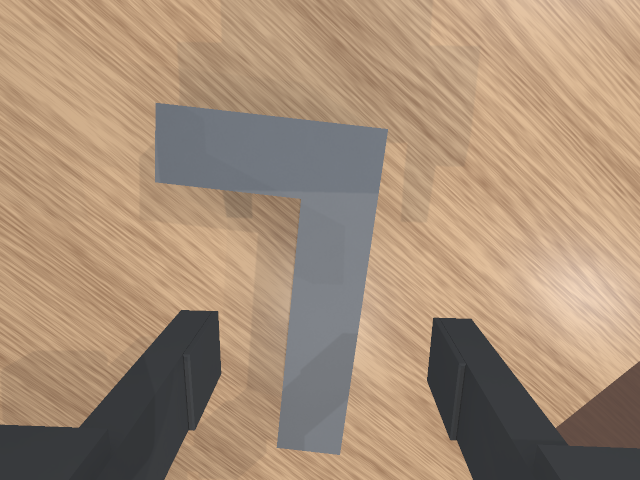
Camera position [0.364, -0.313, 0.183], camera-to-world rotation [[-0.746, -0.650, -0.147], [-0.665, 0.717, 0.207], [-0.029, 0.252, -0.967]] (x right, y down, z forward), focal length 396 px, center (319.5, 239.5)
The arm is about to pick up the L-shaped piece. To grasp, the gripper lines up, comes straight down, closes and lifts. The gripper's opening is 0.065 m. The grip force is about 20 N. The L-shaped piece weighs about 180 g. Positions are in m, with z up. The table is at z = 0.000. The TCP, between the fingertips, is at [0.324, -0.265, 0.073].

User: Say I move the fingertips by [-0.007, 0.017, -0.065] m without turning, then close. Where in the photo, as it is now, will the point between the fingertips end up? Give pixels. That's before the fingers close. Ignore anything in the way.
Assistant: [314, 309]

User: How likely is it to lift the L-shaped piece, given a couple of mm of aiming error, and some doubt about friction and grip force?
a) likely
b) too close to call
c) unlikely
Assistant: a

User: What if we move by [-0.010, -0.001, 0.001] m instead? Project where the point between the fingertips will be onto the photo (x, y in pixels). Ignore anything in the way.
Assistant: [350, 364]

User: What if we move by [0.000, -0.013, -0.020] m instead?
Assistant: [350, 292]

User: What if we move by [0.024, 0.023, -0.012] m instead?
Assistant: [228, 329]

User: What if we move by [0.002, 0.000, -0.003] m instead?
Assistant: [319, 337]

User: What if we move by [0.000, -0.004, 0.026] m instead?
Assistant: [332, 390]

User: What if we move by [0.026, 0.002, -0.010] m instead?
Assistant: [262, 286]

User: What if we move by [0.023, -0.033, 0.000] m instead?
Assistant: [343, 219]
